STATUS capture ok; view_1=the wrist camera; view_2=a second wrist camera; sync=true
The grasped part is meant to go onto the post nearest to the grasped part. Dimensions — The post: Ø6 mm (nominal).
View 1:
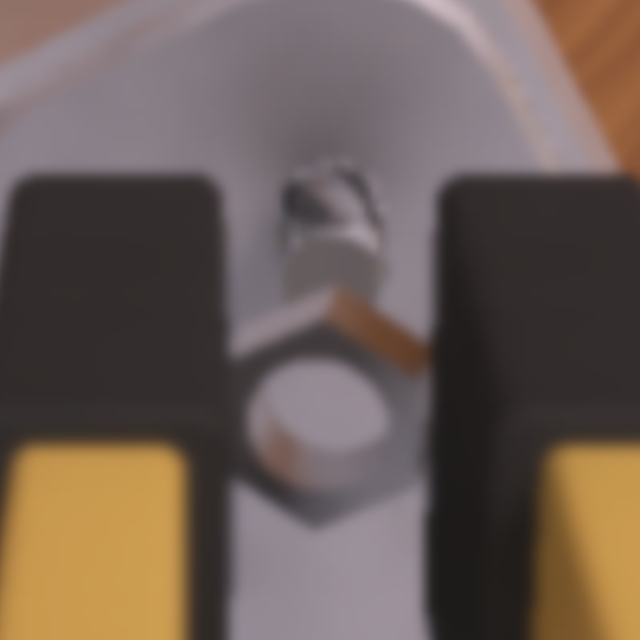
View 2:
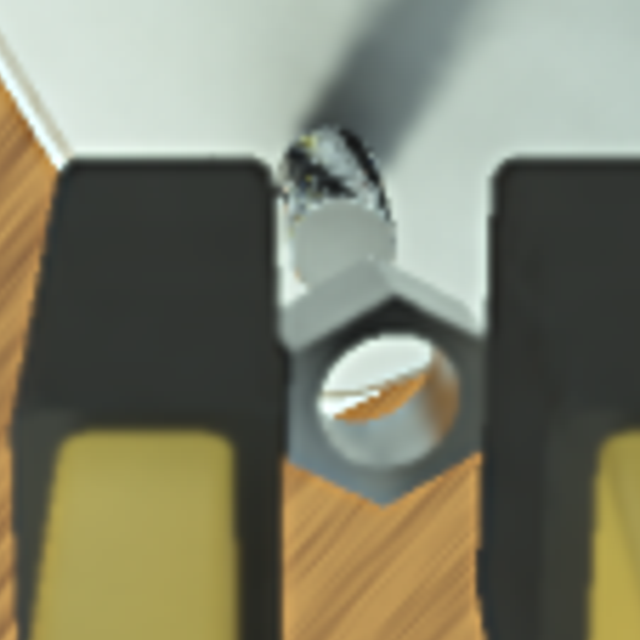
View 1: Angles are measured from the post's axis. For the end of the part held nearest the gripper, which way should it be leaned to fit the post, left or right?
right
